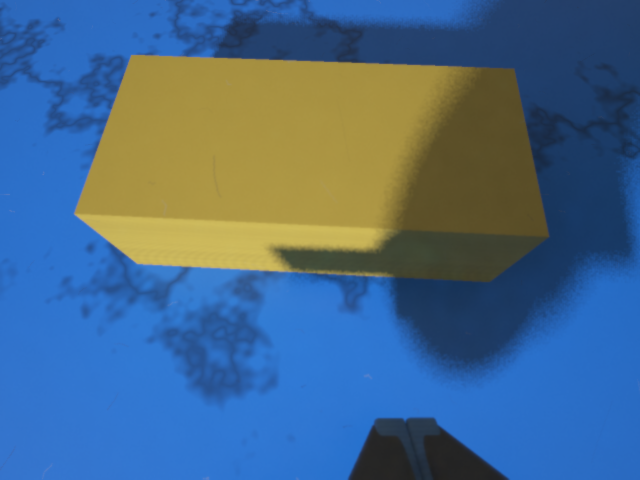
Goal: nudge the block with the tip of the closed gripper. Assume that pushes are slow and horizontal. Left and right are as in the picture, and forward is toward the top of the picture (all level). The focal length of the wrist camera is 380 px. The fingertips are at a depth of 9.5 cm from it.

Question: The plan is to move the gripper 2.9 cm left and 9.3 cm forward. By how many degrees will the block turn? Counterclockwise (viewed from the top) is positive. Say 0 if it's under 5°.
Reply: 0
